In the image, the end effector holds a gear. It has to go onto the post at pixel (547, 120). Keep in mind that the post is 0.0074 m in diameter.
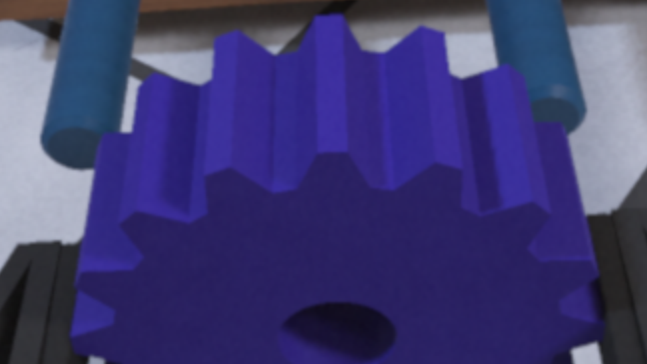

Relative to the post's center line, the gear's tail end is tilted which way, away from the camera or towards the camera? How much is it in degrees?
0 degrees
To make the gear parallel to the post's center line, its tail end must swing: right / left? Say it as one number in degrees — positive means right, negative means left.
0
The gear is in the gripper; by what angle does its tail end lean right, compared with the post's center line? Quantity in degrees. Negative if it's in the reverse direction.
0
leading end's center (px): x=333, y=200
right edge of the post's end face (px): x=579, y=116
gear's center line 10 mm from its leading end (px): x=335, y=292
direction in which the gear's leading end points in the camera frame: [0.00, -0.65, 0.76]
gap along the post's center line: 0.0096 m
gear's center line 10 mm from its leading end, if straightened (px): x=335, y=292
